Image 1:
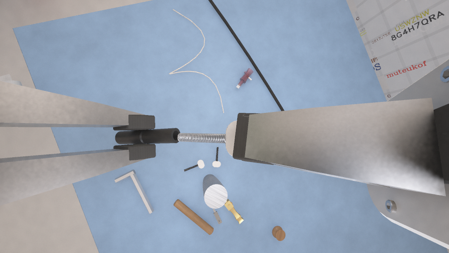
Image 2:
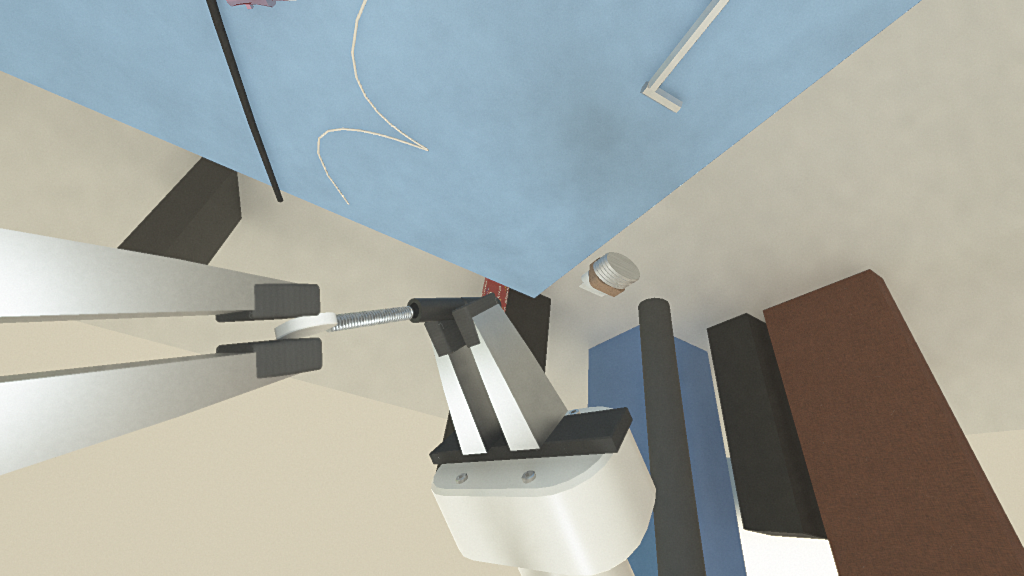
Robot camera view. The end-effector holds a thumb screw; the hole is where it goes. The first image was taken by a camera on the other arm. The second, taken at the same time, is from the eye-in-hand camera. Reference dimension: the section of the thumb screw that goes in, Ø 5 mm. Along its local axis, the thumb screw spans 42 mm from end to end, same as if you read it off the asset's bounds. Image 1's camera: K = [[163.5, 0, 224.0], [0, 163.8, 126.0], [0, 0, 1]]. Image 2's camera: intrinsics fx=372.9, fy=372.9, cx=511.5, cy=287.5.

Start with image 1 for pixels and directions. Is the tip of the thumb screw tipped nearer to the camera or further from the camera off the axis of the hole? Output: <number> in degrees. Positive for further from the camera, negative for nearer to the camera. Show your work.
If it were straight, the thumb screw would be seen about 55° from end-on
It's seen about 51° from end-on
Its back end leans 55 - 51 = 4° nearer to the camera, so its tip points further from the camera
Answer: 4
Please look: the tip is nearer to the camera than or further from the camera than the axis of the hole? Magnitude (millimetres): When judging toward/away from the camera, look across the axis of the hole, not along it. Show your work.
Image 1: tip at (180,137), hole at (176,135)
Image 2: tip at (408,312), hole at (414,310)
Let g be the gap along the axis, d the offset away from image 1's camera, and s the offset downward in image 1
s ≈ 1.1 mm
In image 1 it looks 2.1 mm out along the axis: 0.81 g + 0.59 d = 2.1
In image 2 it looks 0.7 mm across the axis (down is positive): -0.97 d - 0.24 s = 0.7
Solving: g = 3.3 mm, d = -1.0 mm
Answer: 1.0 mm nearer
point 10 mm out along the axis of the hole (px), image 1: (190,134)
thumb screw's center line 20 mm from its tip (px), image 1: (210,138)
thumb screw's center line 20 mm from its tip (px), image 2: (357,319)
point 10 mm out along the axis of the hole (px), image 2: (389,311)
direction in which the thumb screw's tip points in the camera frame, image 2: [0.55, -0.05, 0.83]
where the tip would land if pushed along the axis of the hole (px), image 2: (416,312)
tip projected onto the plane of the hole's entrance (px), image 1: (175,137)
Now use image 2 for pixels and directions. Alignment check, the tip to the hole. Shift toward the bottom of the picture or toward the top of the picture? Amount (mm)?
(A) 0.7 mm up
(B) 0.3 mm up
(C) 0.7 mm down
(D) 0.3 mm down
A
